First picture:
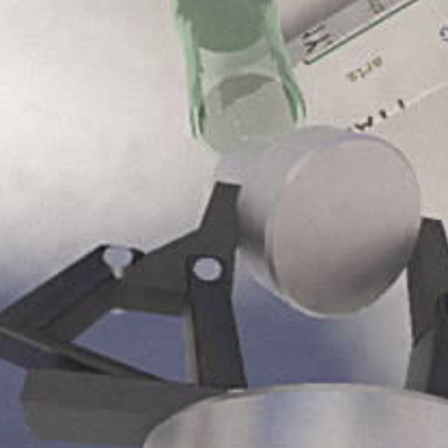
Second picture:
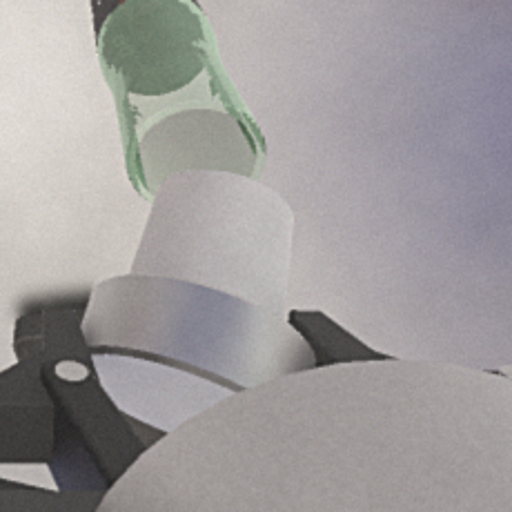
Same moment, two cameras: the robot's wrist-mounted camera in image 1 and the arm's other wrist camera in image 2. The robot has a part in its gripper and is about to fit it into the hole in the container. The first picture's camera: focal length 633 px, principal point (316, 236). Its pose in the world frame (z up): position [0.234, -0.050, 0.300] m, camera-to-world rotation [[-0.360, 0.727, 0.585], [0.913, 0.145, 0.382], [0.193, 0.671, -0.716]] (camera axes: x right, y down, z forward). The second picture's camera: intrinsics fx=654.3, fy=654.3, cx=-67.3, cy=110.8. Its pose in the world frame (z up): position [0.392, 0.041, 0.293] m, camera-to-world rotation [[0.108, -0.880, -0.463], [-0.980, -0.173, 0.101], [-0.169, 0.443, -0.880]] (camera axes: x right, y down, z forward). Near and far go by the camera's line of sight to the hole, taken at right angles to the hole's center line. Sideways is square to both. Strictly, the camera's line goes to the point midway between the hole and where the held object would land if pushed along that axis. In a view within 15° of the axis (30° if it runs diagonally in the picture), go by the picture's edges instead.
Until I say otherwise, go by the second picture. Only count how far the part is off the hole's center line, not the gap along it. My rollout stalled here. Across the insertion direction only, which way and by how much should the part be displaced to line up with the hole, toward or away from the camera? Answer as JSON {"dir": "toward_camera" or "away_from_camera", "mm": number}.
{"dir": "away_from_camera", "mm": 3}
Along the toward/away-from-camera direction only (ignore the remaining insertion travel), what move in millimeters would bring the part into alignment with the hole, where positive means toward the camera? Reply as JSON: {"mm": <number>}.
{"mm": -3}
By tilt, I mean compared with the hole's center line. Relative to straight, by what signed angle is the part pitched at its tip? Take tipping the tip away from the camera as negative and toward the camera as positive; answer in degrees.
+18°
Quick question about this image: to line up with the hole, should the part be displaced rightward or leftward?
It should be displaced leftward.
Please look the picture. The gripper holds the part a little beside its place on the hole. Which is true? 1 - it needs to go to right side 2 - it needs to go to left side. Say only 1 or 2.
2
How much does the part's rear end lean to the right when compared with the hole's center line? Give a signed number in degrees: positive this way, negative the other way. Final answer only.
-26
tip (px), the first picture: (257, 188)
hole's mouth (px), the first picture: (248, 119)
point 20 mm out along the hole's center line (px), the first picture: (258, 162)
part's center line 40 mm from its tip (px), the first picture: (351, 230)
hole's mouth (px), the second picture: (194, 160)
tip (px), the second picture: (222, 207)
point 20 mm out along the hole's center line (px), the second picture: (212, 209)
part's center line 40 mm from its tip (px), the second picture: (178, 406)
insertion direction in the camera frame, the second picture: [0.17, -0.44, 0.88]
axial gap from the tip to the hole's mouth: 25 mm
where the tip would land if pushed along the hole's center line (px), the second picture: (198, 145)
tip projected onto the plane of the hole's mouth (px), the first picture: (245, 131)
